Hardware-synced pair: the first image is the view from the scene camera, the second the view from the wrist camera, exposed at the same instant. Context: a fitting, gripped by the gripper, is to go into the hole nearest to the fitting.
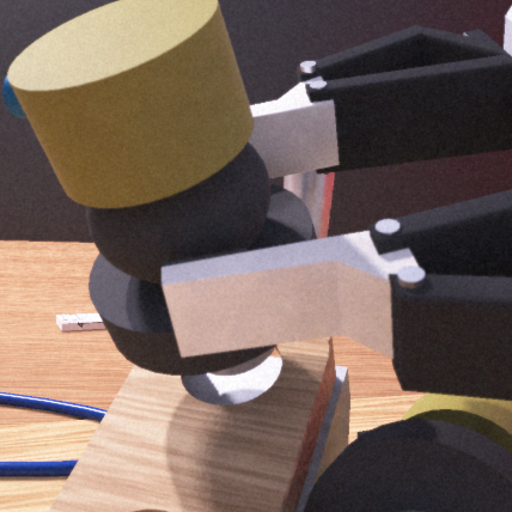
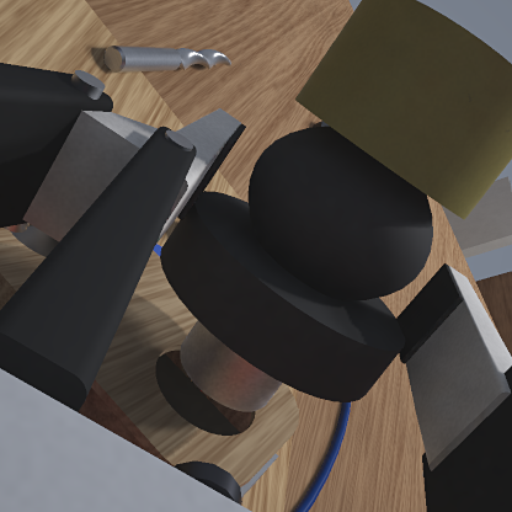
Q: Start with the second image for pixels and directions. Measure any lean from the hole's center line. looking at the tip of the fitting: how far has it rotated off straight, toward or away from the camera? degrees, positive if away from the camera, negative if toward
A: -7°
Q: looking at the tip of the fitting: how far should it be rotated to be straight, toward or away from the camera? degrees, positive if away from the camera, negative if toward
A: +7°
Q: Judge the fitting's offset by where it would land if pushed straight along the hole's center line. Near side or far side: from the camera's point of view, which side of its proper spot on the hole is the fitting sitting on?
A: Near side
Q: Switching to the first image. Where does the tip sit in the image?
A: [235, 342]
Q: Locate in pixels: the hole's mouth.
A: [230, 365]
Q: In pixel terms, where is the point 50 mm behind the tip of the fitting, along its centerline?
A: [176, 196]
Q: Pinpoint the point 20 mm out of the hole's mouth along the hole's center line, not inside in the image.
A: [218, 312]
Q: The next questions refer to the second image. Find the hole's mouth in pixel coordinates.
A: [207, 387]
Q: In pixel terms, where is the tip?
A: [223, 374]
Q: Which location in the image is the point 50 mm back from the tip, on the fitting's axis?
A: [343, 208]
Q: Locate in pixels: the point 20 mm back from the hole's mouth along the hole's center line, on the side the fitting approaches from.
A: [250, 330]
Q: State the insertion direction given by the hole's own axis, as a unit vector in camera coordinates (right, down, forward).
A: [-0.57, 0.77, 0.30]
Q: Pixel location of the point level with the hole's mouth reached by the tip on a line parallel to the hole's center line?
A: [207, 395]
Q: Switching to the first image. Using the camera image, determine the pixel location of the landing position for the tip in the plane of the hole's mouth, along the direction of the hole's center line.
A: [240, 362]
